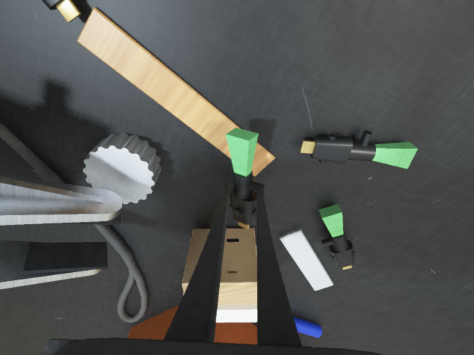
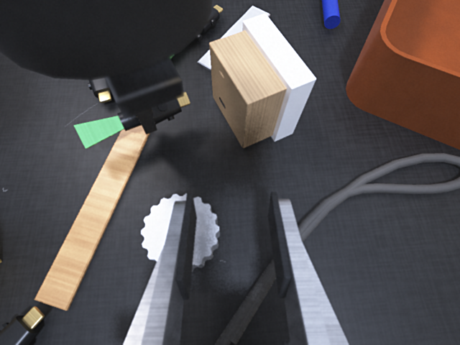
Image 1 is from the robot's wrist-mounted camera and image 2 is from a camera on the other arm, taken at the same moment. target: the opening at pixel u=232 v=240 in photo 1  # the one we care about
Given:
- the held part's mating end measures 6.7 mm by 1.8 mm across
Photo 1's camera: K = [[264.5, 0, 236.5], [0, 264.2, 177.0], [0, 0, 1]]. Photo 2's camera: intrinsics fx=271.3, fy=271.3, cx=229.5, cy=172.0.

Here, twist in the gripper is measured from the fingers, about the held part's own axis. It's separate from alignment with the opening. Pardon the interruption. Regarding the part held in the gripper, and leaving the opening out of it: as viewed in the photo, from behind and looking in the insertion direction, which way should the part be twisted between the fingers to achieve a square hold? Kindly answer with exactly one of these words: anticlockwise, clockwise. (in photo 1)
anticlockwise
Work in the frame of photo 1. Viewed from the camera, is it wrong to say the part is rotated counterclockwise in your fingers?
Yes
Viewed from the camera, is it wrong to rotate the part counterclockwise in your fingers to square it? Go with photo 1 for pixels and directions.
No
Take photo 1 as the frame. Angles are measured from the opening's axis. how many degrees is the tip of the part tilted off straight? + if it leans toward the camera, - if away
-3°
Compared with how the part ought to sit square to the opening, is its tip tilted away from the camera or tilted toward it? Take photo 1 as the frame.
Away from the camera
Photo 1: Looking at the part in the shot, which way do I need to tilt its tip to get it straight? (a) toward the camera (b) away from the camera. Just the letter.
a
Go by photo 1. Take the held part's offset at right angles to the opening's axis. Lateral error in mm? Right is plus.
6.5 mm
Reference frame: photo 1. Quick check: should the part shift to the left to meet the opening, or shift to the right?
It should shift to the left.
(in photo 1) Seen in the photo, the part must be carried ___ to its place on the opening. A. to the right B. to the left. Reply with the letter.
B
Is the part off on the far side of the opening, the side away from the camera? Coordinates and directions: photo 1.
No
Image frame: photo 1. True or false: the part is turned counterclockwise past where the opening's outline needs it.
False
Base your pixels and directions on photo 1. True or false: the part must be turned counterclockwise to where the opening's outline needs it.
True
